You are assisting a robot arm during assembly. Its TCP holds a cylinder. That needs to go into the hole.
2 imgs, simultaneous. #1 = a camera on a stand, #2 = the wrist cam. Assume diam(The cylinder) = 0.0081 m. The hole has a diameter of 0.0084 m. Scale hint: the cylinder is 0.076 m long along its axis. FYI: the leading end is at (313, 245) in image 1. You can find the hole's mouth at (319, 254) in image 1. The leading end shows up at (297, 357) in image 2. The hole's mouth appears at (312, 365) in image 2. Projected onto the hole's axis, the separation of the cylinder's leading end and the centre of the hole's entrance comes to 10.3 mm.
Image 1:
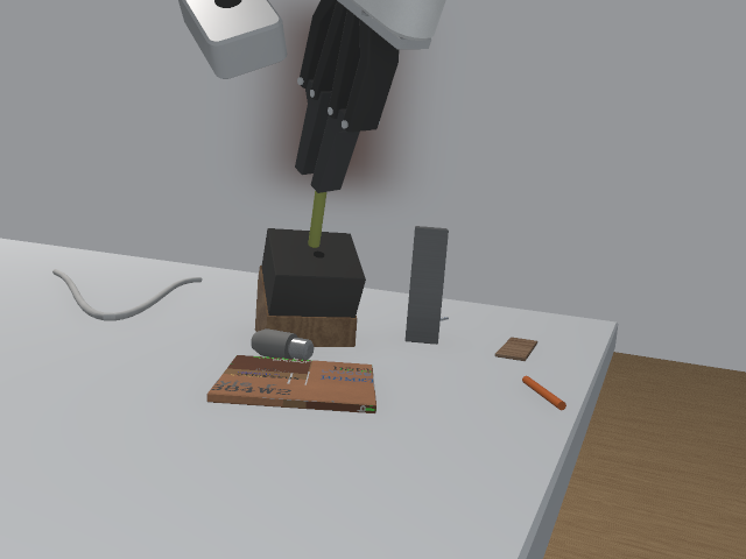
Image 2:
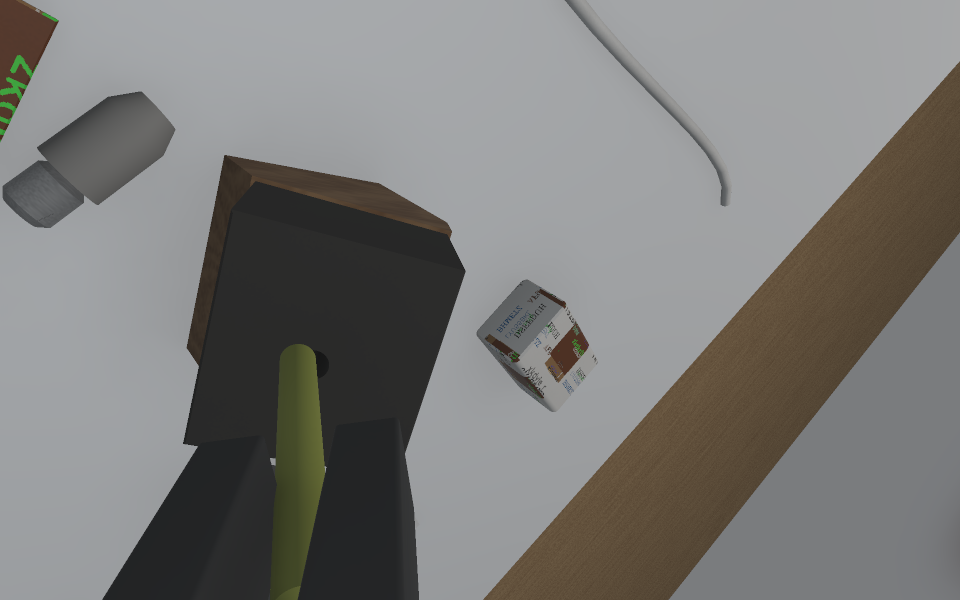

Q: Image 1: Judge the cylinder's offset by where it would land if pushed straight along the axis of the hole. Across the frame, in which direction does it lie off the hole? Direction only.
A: left

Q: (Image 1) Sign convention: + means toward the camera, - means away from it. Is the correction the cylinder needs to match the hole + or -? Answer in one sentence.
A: The correction is -.

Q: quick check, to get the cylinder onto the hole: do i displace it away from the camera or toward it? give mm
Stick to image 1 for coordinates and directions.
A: away from the camera, 5.7 mm

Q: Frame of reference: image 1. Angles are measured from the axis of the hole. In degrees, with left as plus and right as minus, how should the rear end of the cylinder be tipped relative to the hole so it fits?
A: -3.6°

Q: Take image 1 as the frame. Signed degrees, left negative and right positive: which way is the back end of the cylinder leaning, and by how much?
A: -3.6°

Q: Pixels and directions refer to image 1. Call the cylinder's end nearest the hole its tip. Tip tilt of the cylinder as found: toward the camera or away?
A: As found, the tip is tilted 4.4° toward the camera.

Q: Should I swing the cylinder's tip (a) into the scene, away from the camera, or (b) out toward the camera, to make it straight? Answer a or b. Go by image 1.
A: a

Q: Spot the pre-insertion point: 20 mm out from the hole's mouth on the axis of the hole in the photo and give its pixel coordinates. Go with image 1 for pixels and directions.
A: (323, 231)

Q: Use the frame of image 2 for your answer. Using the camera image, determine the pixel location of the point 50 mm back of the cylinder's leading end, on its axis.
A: (300, 488)

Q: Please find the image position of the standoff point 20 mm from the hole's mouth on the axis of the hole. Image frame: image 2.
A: (306, 405)

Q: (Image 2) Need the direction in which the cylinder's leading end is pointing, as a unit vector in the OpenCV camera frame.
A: [-0.28, -0.34, 0.90]

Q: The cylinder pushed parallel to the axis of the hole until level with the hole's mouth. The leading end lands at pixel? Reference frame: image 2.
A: (301, 339)

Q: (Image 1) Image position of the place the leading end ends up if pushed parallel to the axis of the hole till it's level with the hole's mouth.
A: (311, 257)
